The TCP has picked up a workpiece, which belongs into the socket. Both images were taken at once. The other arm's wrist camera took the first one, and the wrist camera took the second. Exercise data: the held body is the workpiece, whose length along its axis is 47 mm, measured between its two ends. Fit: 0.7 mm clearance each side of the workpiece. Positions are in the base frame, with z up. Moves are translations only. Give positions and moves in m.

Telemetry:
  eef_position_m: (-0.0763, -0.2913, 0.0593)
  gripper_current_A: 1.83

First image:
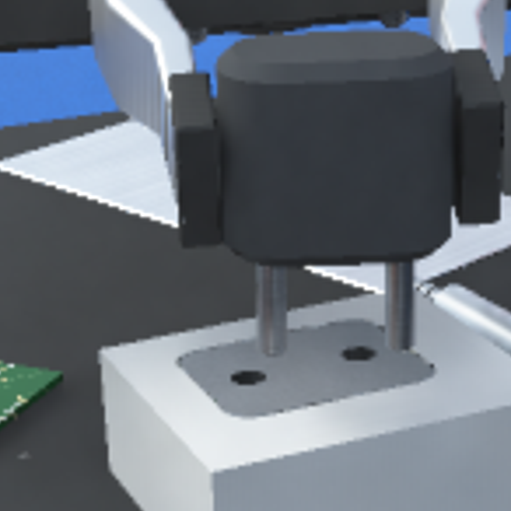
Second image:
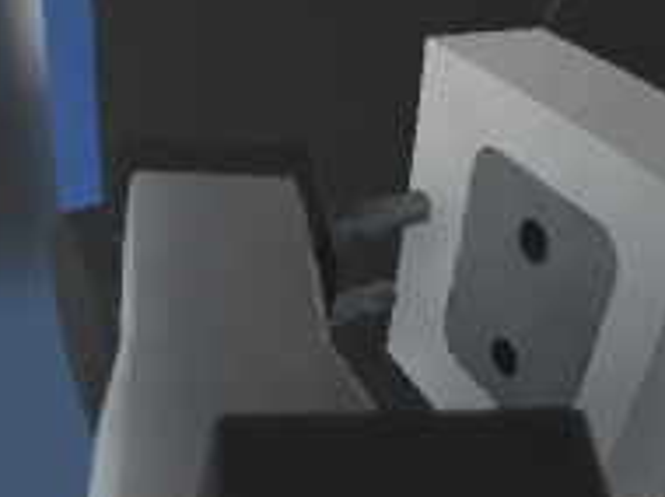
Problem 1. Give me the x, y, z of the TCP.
(-0.0763, -0.2913, 0.0593)
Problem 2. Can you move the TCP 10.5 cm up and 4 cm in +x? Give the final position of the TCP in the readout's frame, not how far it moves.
(-0.0363, -0.2913, 0.1643)
